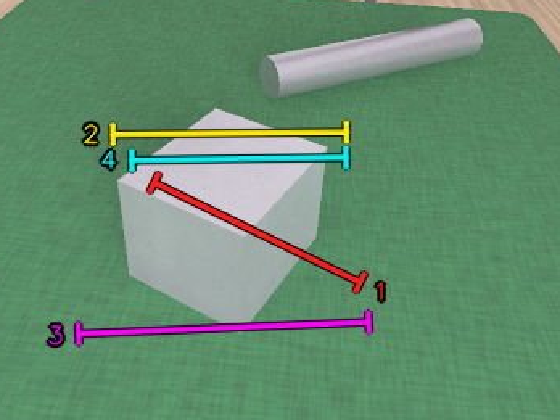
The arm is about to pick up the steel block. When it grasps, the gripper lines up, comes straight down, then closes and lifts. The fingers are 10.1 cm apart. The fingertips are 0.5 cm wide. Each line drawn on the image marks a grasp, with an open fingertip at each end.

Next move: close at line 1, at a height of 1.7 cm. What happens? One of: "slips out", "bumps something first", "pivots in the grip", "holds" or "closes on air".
holds
